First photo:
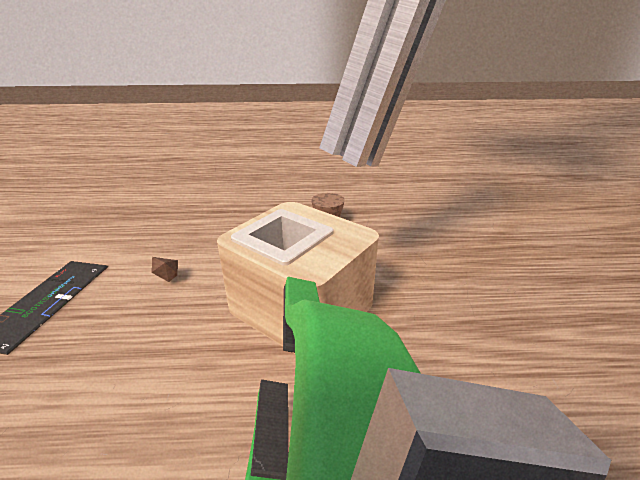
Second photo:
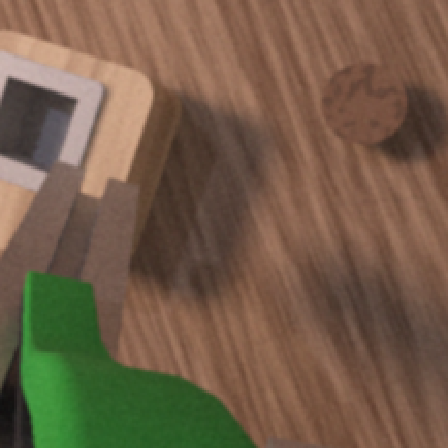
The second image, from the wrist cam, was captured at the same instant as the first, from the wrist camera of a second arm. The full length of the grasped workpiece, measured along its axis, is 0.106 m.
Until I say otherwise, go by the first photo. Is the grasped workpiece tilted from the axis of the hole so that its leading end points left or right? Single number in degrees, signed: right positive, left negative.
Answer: -19
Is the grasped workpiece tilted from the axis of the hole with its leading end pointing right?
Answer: no
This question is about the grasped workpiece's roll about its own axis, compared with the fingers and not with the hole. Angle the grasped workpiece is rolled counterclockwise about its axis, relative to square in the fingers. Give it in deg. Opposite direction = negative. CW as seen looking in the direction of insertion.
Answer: -3
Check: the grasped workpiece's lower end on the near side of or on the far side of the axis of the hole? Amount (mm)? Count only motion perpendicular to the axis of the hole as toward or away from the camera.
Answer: 15.7 mm to the far side
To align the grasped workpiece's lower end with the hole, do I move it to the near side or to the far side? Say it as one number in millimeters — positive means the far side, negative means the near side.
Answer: -15.7
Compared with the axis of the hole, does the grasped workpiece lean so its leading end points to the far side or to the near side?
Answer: near side
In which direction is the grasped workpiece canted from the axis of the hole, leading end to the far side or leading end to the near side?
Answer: near side
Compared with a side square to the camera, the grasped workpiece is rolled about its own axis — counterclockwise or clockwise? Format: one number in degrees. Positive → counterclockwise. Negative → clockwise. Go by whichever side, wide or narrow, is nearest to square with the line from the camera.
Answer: -29
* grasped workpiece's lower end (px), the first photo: (349, 157)
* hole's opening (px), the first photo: (282, 232)
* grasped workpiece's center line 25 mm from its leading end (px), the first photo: (370, 99)
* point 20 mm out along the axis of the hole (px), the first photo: (280, 190)
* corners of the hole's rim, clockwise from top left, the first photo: (248, 234), (281, 215), (316, 229), (284, 250)
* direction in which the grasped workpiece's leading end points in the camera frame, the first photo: [-0.32, 0.86, 0.41]
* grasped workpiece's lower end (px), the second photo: (85, 213)
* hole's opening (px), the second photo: (30, 124)
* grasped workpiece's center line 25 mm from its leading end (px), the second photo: (72, 249)
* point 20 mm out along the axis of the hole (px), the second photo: (1, 118)
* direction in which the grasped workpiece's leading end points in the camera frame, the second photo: [0.07, -0.22, 0.97]
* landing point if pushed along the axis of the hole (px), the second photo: (118, 210)
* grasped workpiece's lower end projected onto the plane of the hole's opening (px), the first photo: (347, 214)
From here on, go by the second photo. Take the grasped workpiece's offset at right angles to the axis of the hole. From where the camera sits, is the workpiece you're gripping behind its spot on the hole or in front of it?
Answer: In front
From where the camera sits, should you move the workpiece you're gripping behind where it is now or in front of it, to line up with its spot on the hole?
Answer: Behind
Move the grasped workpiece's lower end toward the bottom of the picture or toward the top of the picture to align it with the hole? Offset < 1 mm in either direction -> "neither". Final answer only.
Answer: up
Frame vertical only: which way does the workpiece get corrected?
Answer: Toward the top
